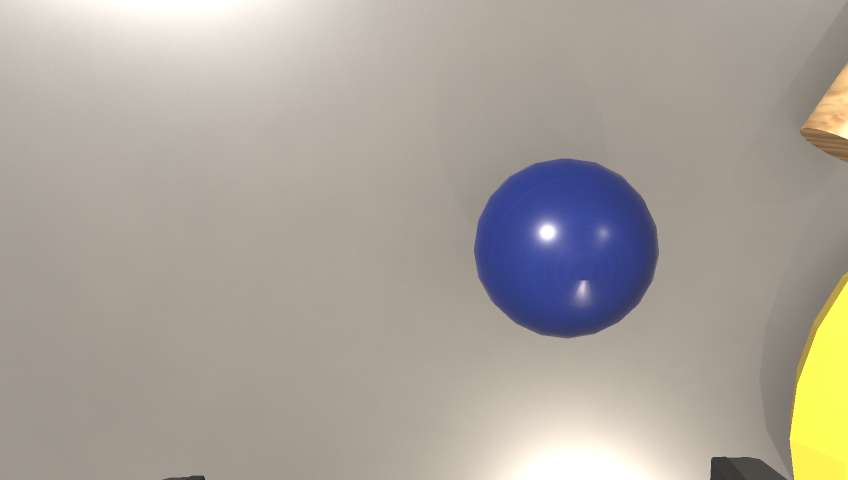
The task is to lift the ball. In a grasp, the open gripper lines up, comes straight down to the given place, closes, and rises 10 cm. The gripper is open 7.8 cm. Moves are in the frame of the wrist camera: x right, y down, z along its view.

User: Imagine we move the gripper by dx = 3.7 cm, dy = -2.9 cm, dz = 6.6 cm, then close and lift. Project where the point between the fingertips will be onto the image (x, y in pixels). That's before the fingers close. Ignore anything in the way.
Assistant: (583, 271)

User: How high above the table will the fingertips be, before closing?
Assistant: 2.8 cm

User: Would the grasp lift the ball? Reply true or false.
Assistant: true

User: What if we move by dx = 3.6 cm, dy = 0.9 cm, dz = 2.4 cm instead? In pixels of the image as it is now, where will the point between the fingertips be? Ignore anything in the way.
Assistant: (632, 478)

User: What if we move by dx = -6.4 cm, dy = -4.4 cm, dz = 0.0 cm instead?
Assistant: (44, 196)

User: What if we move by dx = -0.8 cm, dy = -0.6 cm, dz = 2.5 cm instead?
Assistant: (408, 395)
